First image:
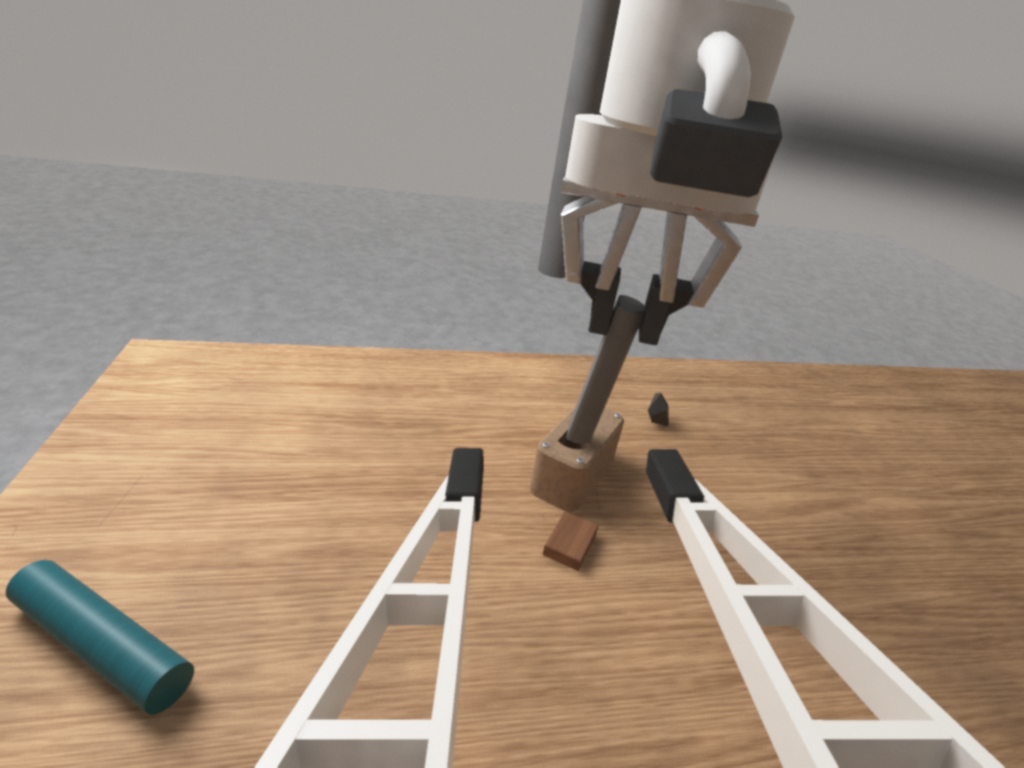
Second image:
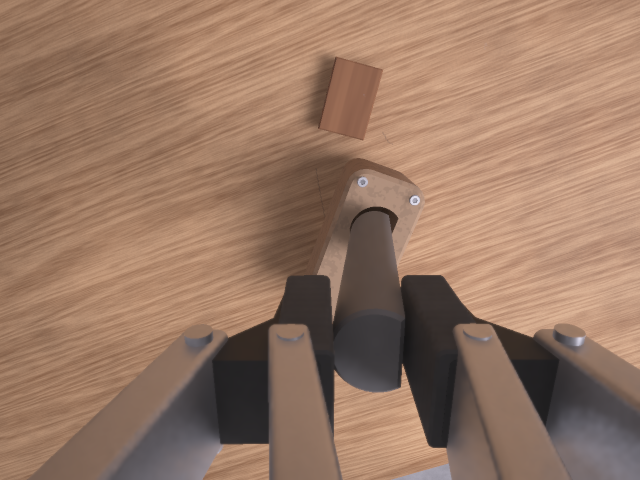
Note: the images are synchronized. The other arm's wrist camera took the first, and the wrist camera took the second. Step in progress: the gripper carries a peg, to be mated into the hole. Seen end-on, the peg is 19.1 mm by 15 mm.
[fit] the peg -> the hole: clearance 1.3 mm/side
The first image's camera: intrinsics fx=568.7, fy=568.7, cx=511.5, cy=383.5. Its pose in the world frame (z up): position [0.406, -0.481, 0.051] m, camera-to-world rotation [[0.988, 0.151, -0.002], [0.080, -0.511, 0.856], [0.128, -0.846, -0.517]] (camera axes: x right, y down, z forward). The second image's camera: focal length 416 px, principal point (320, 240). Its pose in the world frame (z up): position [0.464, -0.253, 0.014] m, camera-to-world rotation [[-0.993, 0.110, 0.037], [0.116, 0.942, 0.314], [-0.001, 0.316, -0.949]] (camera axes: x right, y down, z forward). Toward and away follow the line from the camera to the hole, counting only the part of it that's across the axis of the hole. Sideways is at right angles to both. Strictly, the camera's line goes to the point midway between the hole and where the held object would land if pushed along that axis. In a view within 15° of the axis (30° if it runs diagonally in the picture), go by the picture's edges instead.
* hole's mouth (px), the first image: (573, 438)
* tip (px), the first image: (576, 434)
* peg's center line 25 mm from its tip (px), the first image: (589, 401)
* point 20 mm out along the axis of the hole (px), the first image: (579, 411)
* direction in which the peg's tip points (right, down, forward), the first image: [-0.24, 0.80, 0.55]
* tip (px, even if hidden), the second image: (374, 233)
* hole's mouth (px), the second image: (375, 231)
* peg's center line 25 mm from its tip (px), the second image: (374, 252)
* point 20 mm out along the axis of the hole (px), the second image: (382, 248)
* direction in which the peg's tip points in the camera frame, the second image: [0.12, -0.28, 0.95]
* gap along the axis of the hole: 4 mm
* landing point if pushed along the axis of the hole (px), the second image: (373, 230)
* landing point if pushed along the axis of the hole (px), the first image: (575, 439)
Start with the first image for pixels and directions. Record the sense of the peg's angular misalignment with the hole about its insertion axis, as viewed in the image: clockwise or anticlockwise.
anticlockwise
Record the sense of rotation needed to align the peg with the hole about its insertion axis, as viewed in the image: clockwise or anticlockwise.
clockwise
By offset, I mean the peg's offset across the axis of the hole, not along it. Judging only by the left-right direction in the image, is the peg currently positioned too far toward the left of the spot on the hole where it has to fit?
No
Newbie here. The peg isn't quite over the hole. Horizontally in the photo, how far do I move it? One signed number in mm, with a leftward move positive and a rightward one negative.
+1 mm
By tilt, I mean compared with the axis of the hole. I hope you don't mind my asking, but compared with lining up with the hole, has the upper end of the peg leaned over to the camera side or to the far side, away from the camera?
Camera side
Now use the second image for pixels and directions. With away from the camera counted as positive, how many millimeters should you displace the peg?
1 mm
